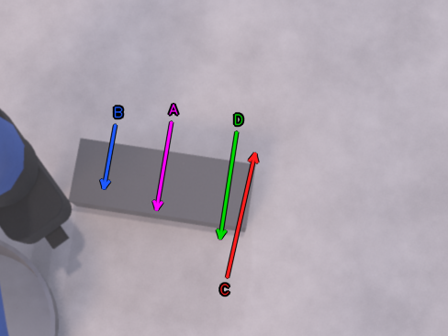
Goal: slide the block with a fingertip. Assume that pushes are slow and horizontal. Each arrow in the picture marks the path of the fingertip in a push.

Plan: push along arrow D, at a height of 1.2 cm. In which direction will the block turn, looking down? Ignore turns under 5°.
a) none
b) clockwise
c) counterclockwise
b
